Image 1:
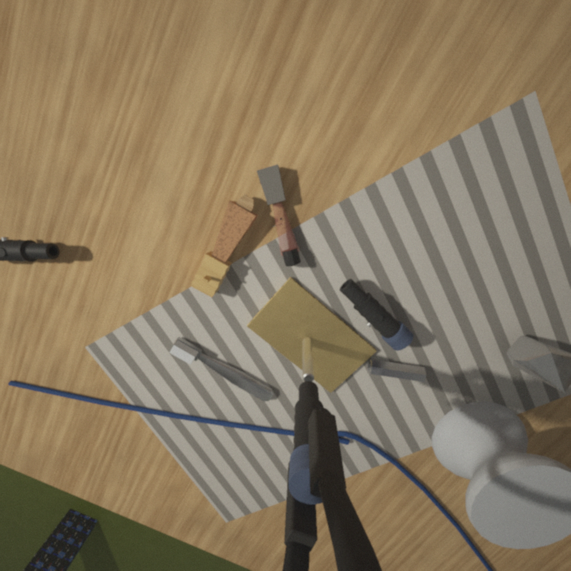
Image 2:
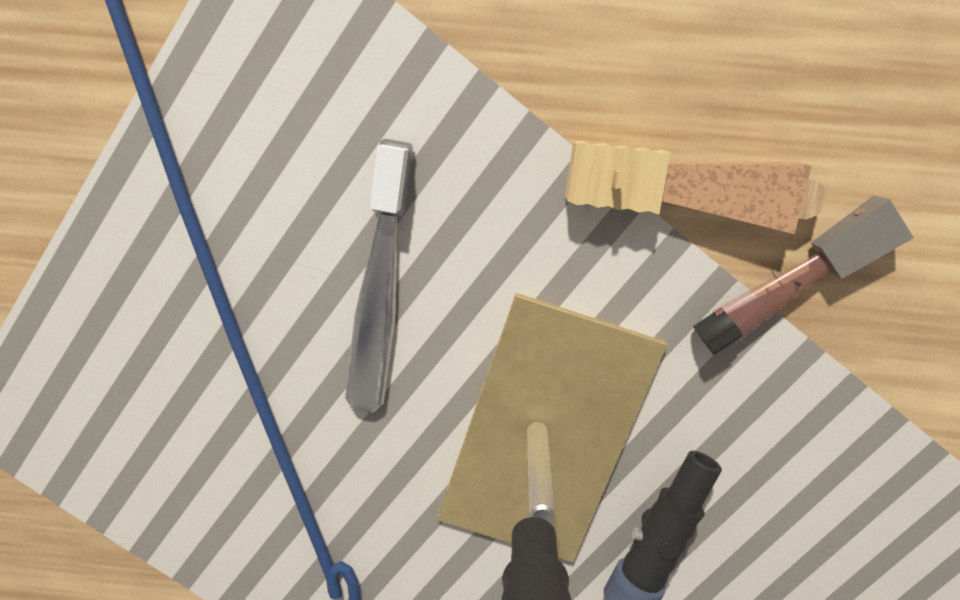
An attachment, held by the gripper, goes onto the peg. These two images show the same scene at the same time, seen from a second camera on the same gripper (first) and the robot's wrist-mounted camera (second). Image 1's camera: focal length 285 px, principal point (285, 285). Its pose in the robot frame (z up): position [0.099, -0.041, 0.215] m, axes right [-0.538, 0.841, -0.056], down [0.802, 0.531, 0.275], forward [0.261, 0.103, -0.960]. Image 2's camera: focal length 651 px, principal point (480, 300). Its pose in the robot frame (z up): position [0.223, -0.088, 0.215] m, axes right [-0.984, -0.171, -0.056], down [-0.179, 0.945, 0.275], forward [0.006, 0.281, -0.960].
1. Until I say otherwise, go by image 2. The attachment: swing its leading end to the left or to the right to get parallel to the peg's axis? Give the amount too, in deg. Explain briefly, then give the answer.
Leading end at (533, 535)
20 mm back along its center line: (535, 583)
If it were straight, that would be at (535, 583)
The difference has a component of 0.0 px to the left
At about 3.82 px/mm, that's 0.0 / 3.82 = 0.0 mm
Its back end leans asin(0.0 / 20) = 0° that way
So: 0 deg
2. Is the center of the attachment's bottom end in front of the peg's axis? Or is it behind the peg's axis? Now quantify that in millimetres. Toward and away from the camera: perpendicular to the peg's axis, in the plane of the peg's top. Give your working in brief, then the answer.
Image 2: leading end at (533, 535), peg at (542, 517)
Image 1: leading end at (308, 389), peg at (308, 379)
Let g be the gap along the axis, d the offset away from image 2's camera, and s the offset to the right in image 2
s ≈ -2.8 mm
In image 2 it looks 4.8 mm out along the axis: 0.57 g + 0.82 d + 0.01 s = 4.8
In image 1 it looks -0.2 mm across the axis (right is positive): 0.93 d + 0.37 s = -0.2
Solving: g = 7.2 mm, d = 0.9 mm
So: behind, 0.9 mm
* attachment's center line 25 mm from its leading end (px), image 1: (309, 416)
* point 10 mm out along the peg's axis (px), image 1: (308, 388)
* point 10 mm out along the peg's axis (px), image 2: (543, 538)
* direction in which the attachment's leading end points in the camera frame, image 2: [0.06, -0.28, 0.96]
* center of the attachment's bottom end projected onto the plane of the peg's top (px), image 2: (533, 520)
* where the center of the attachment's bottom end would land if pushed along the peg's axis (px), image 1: (308, 382)
